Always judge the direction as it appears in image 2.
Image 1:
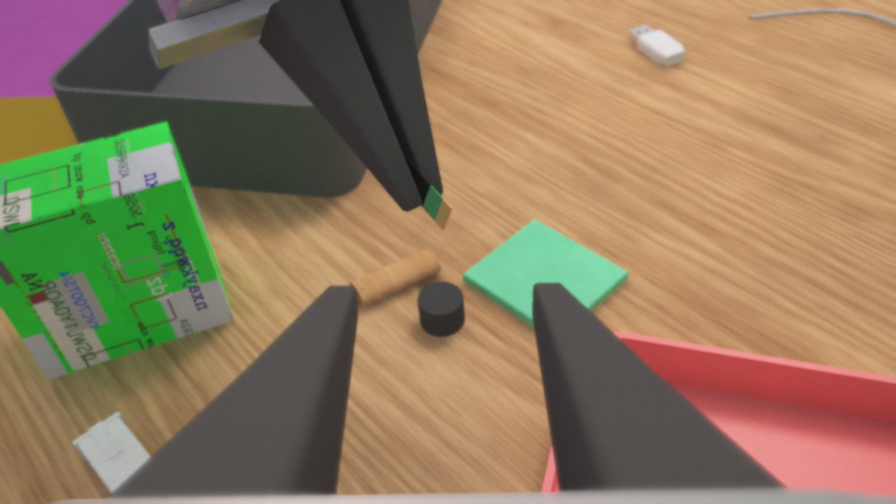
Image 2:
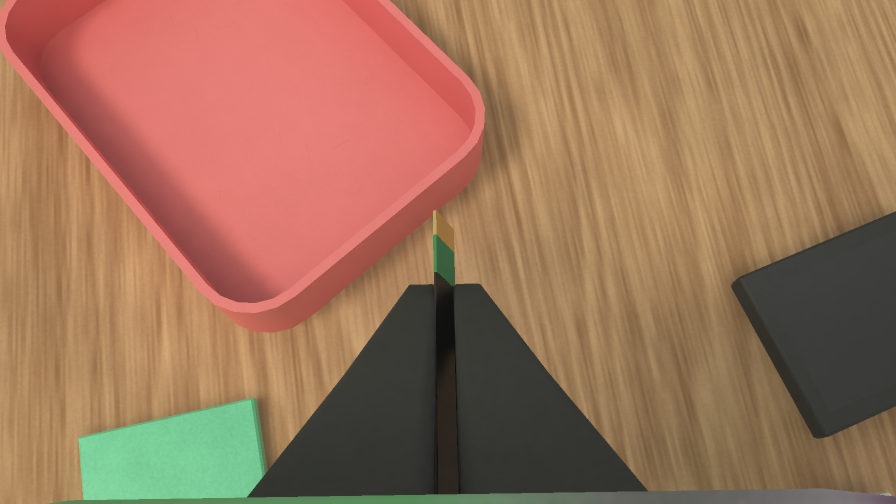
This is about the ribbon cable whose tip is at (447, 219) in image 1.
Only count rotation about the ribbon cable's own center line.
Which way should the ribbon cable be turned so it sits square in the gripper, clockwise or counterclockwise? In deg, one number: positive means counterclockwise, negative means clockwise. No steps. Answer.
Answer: -21.9
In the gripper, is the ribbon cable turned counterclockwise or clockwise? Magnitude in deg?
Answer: Counterclockwise, 21.9 deg
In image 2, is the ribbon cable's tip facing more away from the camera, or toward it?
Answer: Away
